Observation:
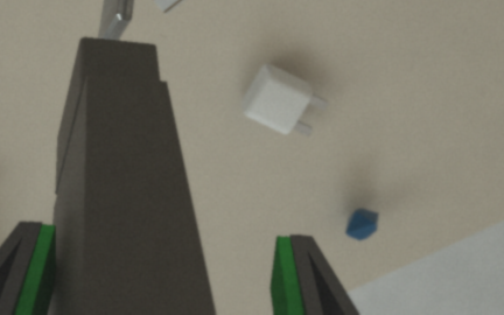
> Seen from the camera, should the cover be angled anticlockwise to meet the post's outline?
No
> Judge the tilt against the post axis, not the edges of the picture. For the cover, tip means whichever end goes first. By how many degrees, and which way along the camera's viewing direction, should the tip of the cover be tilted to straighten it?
19° toward the camera
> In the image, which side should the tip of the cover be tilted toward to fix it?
Right
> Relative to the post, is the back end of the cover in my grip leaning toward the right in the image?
Yes
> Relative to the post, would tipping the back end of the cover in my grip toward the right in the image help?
No
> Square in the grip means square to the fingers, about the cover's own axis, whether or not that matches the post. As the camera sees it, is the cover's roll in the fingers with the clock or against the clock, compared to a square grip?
with the clock
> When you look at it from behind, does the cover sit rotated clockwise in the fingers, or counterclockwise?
clockwise
